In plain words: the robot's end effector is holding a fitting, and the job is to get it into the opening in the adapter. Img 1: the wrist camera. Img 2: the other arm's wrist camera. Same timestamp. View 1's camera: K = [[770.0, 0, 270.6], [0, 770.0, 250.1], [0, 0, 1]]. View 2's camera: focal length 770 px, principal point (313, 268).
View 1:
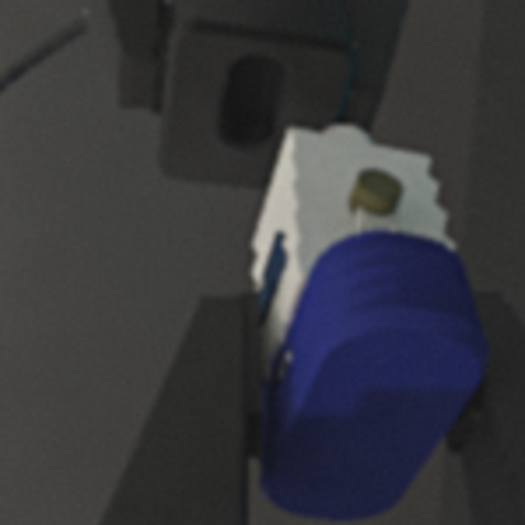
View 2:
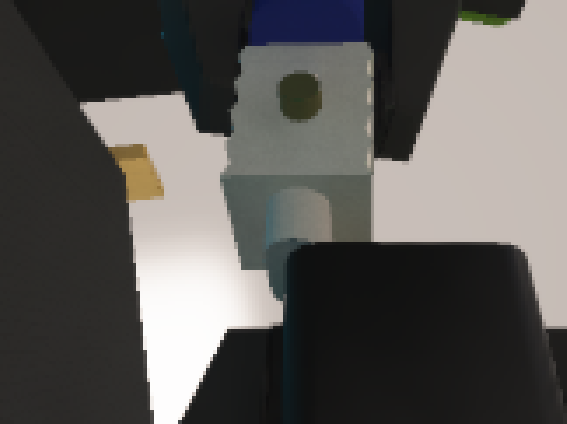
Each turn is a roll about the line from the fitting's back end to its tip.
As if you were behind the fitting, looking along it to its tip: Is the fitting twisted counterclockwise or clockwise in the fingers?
Clockwise
